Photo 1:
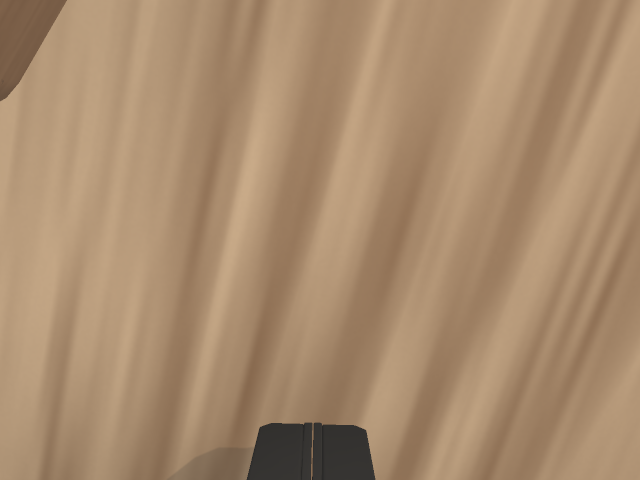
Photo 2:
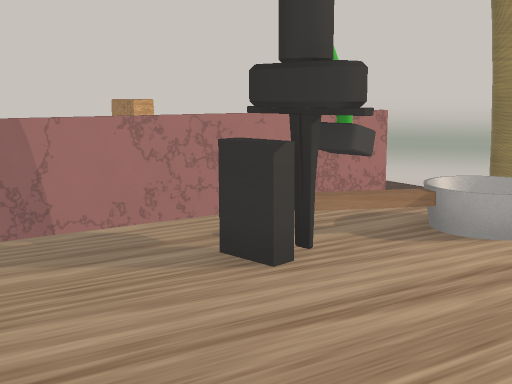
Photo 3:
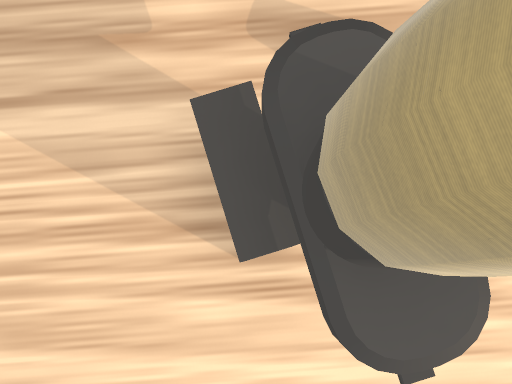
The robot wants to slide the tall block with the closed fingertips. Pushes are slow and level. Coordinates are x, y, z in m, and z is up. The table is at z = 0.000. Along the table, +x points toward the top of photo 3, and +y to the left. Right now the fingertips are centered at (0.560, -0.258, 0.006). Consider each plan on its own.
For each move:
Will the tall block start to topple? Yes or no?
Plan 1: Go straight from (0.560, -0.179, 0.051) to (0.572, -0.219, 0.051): Yes
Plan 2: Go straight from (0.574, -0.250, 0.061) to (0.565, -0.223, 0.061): Yes
